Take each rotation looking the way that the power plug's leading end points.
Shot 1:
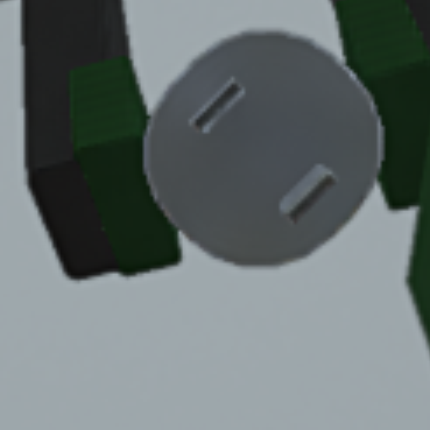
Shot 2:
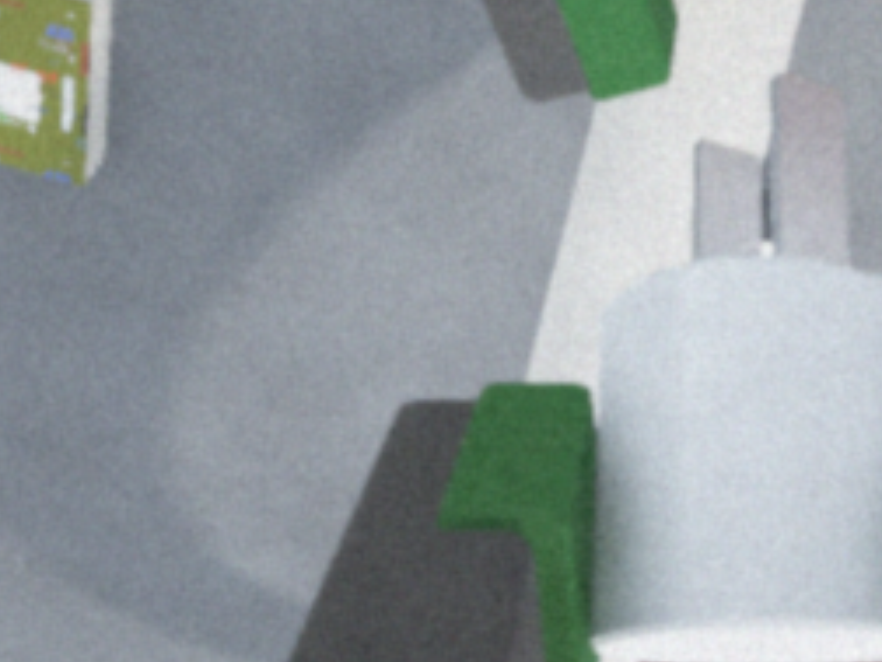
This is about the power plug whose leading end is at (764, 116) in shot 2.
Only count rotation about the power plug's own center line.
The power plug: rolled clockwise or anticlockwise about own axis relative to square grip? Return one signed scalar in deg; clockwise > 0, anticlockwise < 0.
31.2
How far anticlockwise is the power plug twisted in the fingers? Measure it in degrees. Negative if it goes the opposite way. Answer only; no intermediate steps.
-31.2
